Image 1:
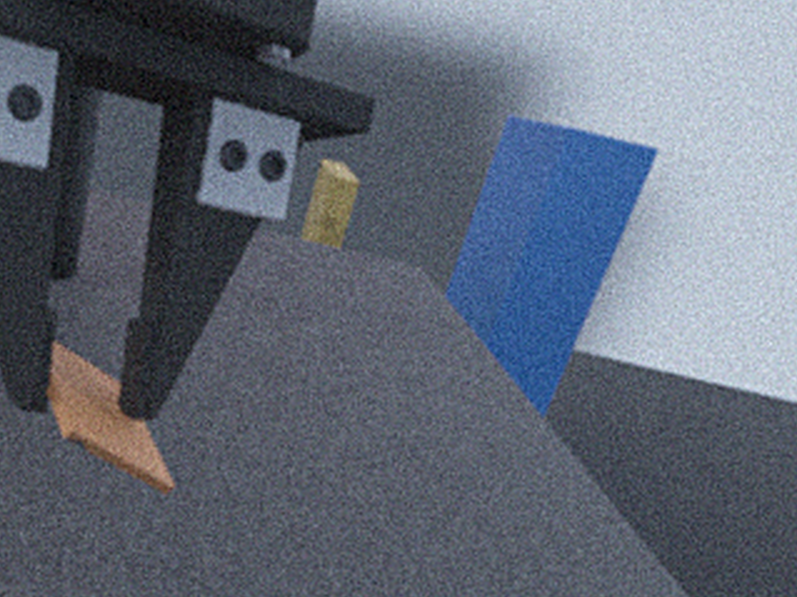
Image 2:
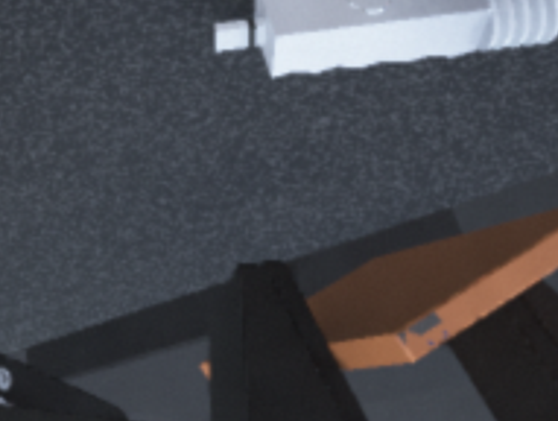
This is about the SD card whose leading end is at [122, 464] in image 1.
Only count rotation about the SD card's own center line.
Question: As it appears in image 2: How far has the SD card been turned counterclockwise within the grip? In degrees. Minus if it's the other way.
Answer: 26
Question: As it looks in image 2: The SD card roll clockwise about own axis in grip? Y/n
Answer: No
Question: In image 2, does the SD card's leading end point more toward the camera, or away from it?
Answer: Away
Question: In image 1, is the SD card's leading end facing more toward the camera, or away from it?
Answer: Toward
